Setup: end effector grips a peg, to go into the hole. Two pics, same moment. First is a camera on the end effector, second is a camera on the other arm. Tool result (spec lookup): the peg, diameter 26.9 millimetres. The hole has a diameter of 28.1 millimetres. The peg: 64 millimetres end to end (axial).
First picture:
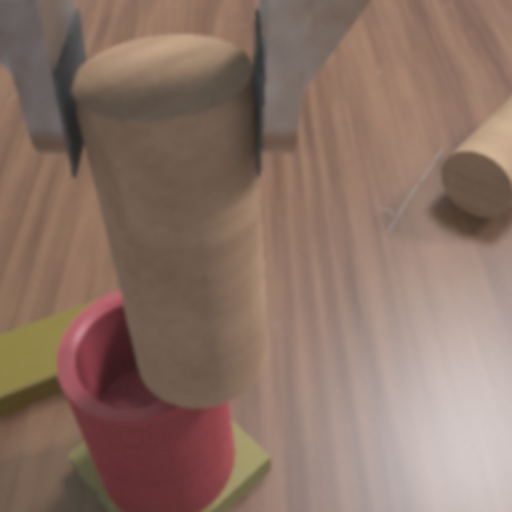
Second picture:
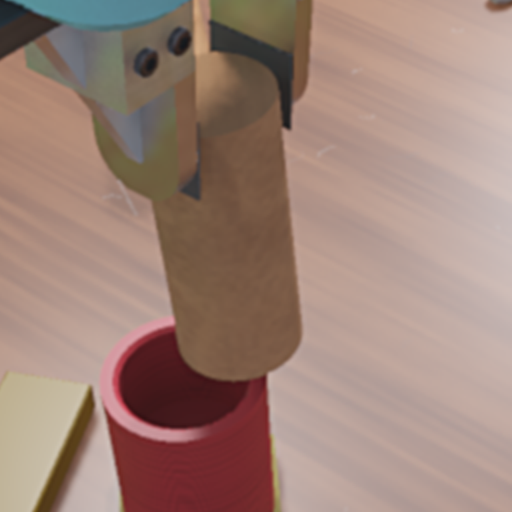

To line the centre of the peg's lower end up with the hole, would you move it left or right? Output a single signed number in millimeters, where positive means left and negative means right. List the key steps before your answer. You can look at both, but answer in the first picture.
Lower end at (203, 352), hole at (139, 347)
Gap along the axis ≈ 2.8 mm
Pushed straight in, it lands at (204, 360)
Its miss has a component of 61.2 px right
Scale that way ≈ 4.77 px/mm
Offset = 61.2 / 4.77 = 12.8 mm
Answer: 12.8

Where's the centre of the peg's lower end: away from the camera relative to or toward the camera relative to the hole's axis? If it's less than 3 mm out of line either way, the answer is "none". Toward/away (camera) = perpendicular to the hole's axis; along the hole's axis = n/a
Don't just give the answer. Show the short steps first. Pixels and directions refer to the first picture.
The first picture: lower end at (203, 352), hole at (139, 347)
The second picture: lower end at (240, 334), hole at (183, 375)
Let g be the gap along the axis, d the offset away from the first picture's camera, and s the offset to the right in the first picture
s ≈ 12.8 mm
In the first picture it looks -4.8 mm out along the axis: 0.62 g + 0.78 d - 0.05 s = -4.8
In the second picture it looks 13.1 mm across the axis (right is positive): -0.84 d + 0.54 s = 13.1
Solving: g = 2.6 mm, d = -7.4 mm
Answer: Toward

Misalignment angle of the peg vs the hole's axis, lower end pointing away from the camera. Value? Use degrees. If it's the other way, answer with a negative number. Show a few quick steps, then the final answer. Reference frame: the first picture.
Lower end at (203, 352)
50 mm back along its center line: (173, 150)
If it were straight, that would be at (172, 162)
The difference has a component of 11.8 px away from the camera
At about 3.84 px/mm, that's 11.8 / 3.84 = 3.1 mm
Its top leans asin(3.1 / 50) = 4° that way, so its lower end points toward the camera
Answer: -4
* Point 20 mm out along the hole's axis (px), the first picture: (122, 285)
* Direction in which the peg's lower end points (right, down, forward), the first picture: [0.07, 0.78, 0.63]
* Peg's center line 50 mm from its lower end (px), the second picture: (213, 151)
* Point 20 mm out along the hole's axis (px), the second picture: (175, 310)
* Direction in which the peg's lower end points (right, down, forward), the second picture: [0.02, 0.73, 0.68]
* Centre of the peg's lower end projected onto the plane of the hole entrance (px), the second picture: (241, 343)

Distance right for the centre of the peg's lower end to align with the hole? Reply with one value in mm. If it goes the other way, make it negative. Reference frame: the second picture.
-12.9
